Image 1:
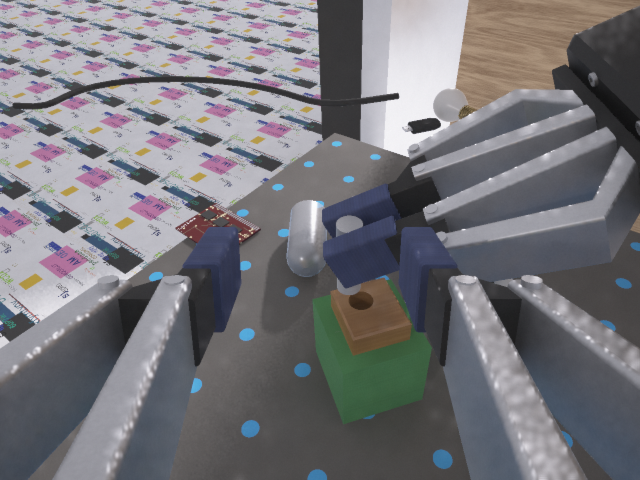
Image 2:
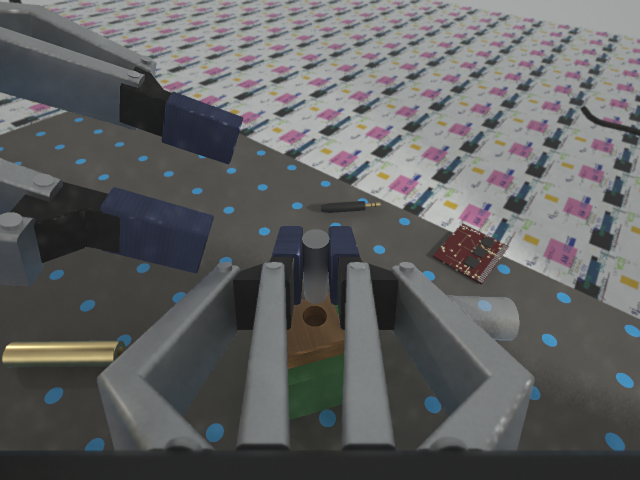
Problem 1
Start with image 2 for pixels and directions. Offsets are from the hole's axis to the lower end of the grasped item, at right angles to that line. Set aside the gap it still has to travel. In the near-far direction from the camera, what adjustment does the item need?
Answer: Move it nearer the camera.
